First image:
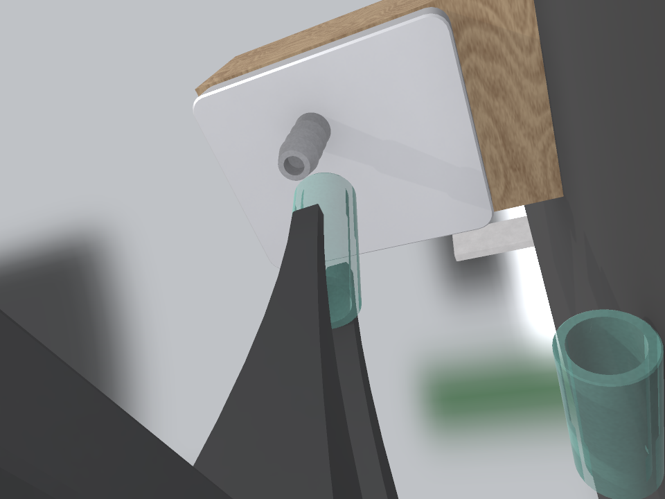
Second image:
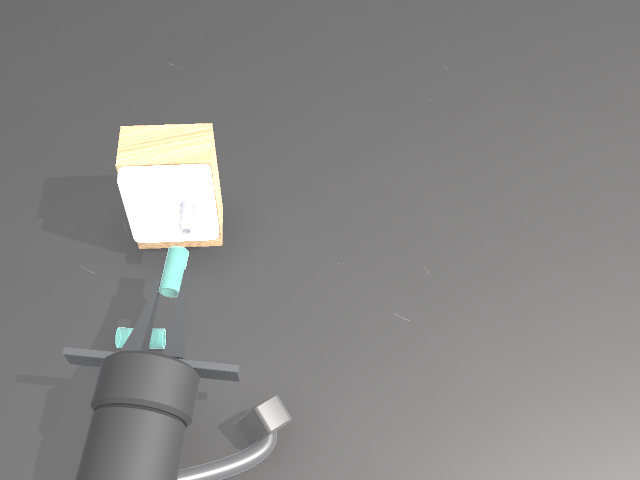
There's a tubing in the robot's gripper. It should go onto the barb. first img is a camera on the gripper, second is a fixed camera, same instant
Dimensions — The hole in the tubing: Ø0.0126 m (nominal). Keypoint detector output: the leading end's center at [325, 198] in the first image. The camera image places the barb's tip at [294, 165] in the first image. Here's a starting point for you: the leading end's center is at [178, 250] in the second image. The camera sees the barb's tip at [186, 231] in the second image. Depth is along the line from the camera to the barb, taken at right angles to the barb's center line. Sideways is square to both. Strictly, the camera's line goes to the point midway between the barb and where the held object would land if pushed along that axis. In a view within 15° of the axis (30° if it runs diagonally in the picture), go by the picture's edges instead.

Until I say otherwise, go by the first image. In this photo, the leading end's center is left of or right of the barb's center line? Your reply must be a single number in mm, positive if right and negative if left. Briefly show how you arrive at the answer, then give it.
Leading end at [325, 198], barb at [294, 165]
Gap along the axis ≈ 12.4 mm
Pushed straight on, it lands at [332, 177]
Its miss has a component of 40.2 px right
Scale that way ≈ 3.49 px/mm
Offset = 40.2 / 3.49 = 11.5 mm
Final answer: 11.5
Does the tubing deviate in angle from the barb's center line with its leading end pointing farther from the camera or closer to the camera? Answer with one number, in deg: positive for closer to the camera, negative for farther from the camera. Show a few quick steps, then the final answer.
Leading end at [325, 198]
10 mm back along its center line: [324, 221]
If it were straight, that would be at [318, 217]
The difference has a component of 1.4 px farther from the camera
At about 3.31 px/mm, that's 1.4 / 3.31 = 0.4 mm
Its rear end leans asin(0.4 / 10) = 2° that way, so its leading end points closer to the camera
Final answer: 2
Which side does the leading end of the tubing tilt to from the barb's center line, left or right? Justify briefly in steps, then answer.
Leading end at [325, 198]
10 mm back along its center line: [324, 221]
If it were straight, that would be at [318, 217]
The difference has a component of 7.6 px right
At about 3.95 px/mm, that's 7.6 / 3.95 = 1.9 mm
Its rear end leans asin(1.9 / 10) = 11° that way, so its leading end points left
Final answer: left
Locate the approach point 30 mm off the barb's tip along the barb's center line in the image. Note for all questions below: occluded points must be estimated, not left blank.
[265, 220]
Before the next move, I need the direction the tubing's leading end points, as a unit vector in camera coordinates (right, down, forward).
[0.01, -0.67, 0.75]
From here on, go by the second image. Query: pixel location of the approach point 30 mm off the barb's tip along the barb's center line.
[184, 261]
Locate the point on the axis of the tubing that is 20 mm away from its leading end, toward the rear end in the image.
[173, 272]
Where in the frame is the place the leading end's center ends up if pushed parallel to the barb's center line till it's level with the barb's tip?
[179, 238]
